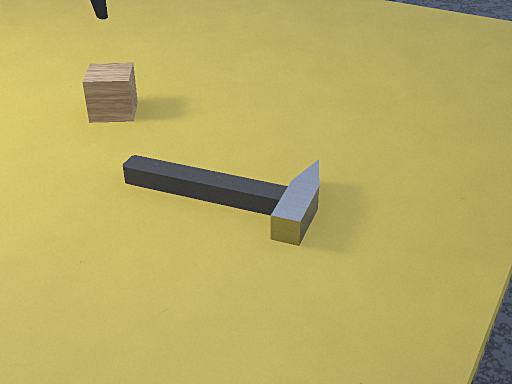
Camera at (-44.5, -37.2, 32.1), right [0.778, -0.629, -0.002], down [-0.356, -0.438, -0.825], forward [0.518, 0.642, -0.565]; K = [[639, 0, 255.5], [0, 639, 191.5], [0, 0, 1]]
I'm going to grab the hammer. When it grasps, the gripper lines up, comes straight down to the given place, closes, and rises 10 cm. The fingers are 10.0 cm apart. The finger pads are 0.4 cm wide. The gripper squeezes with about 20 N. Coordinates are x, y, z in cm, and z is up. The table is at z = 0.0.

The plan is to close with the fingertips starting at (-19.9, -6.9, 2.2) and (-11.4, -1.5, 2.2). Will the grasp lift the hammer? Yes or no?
No
